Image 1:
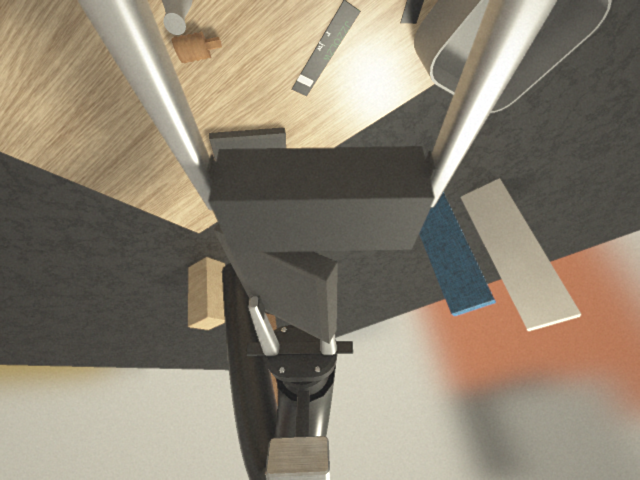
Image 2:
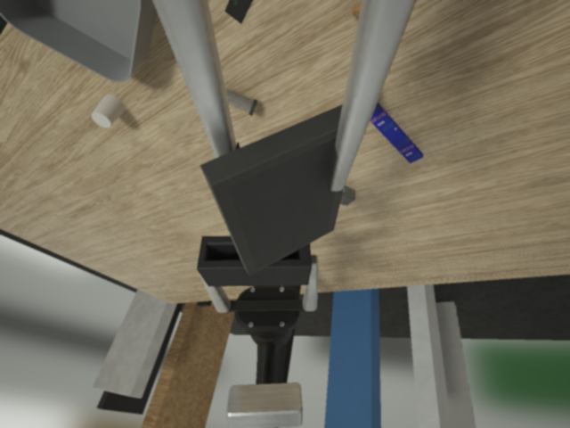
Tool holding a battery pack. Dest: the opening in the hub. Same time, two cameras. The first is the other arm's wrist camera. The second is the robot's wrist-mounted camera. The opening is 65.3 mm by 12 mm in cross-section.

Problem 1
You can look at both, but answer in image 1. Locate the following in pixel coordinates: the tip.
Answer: (272, 244)
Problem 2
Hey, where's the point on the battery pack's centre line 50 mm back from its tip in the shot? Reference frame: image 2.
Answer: (286, 206)
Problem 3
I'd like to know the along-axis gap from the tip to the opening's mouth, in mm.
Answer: 10.6 mm
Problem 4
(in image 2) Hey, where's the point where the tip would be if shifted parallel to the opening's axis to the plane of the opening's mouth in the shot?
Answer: (288, 252)
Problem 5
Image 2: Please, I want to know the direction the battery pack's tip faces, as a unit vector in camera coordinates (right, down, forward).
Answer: [0.03, 0.51, 0.86]
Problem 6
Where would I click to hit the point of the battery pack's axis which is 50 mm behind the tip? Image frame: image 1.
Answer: (285, 289)
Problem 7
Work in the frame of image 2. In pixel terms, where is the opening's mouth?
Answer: (253, 251)
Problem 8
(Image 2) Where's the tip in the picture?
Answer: (289, 246)
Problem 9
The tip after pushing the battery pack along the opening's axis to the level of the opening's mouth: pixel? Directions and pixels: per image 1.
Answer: (269, 232)
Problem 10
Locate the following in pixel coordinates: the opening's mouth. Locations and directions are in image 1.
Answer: (324, 228)
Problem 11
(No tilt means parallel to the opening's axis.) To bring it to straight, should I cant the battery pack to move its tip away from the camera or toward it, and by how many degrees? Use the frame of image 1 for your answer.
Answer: Tip toward the camera, 2°
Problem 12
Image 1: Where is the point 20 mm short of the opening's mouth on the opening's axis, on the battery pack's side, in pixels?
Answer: (324, 250)
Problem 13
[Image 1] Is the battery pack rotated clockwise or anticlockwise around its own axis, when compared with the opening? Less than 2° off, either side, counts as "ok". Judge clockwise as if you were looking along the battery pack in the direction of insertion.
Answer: anticlockwise
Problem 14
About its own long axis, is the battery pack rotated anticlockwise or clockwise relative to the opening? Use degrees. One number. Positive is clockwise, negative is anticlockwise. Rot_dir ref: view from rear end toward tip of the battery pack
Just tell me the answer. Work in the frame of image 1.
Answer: -29
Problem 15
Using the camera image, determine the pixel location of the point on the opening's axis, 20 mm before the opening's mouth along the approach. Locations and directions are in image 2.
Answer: (250, 237)
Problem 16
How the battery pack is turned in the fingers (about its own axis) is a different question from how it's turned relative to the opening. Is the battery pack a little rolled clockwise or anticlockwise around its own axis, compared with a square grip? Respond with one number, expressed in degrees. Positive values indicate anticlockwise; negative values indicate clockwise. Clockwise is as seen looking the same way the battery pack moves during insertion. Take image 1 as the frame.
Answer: 29
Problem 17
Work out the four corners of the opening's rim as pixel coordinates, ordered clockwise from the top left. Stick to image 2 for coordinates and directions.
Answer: (208, 244), (299, 242), (300, 258), (205, 259)
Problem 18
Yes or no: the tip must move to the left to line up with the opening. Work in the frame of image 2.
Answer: yes
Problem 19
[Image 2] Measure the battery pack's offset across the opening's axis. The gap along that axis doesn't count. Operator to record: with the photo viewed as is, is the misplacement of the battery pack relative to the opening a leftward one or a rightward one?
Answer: Rightward
